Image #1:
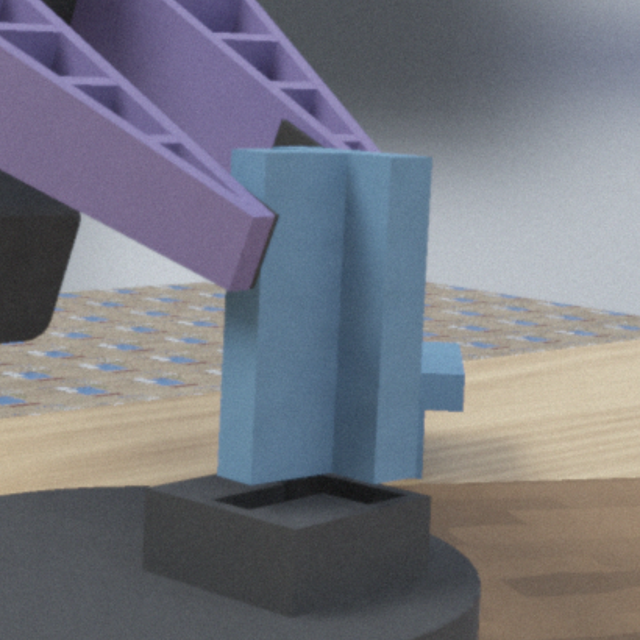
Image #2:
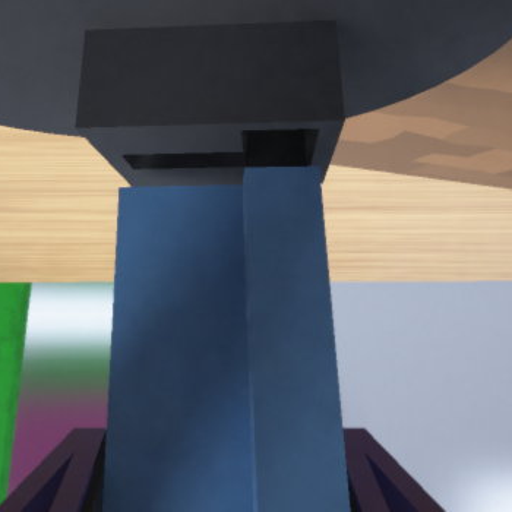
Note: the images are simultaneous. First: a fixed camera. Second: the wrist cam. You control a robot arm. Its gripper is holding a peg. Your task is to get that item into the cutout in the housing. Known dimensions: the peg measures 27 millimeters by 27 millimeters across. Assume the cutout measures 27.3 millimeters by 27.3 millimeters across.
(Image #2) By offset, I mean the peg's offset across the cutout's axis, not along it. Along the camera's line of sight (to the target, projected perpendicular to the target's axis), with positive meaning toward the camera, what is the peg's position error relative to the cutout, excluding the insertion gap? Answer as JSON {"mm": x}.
{"mm": -2}
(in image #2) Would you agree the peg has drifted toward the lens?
No
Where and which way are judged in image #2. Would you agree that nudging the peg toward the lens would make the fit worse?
No
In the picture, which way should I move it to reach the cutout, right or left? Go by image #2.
right
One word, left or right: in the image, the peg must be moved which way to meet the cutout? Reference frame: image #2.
right
